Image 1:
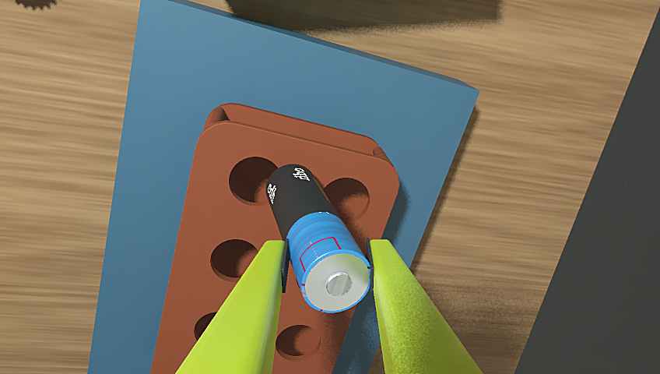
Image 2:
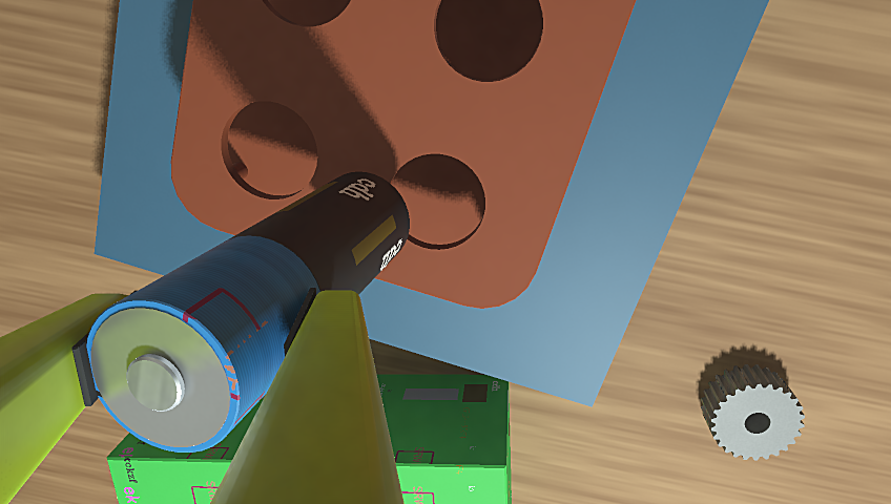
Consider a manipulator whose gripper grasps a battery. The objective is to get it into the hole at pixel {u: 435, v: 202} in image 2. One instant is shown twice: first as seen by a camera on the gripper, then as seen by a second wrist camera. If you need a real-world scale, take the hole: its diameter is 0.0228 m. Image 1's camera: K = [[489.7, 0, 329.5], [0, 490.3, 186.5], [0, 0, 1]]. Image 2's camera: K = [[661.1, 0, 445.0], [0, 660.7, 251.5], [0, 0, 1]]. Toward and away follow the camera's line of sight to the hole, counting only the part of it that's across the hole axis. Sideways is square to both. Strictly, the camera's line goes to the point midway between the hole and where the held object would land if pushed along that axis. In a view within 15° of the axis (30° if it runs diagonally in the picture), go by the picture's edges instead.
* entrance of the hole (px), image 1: [255, 181]
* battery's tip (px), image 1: [291, 187]
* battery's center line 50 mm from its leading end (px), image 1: [320, 247]
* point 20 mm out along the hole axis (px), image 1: [255, 201]
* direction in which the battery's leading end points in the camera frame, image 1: [-0.26, -0.38, 0.89]
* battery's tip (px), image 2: [364, 218]
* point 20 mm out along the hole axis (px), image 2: [424, 229]
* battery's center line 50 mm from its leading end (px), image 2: [245, 312]
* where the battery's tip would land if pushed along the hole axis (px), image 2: [373, 205]
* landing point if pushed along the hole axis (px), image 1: [289, 178]

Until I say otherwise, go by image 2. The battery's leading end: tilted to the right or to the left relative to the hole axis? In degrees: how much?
right, 7.0 degrees

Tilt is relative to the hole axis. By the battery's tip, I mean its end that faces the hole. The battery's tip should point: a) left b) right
a

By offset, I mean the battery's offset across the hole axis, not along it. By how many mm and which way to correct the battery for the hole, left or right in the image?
12 mm right

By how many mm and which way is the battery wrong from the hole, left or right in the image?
12 mm left

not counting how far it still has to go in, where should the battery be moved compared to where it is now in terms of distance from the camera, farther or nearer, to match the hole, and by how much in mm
nearer, 8 mm

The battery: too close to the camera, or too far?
Too far

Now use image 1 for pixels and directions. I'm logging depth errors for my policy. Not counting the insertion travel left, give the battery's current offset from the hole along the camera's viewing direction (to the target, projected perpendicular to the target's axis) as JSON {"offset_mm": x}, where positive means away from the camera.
{"offset_mm": -1}

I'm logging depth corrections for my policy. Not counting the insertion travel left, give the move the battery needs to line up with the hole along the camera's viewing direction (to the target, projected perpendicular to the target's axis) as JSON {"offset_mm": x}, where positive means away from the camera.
{"offset_mm": 1}

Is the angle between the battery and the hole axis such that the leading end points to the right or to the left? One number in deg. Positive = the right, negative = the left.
-8.0
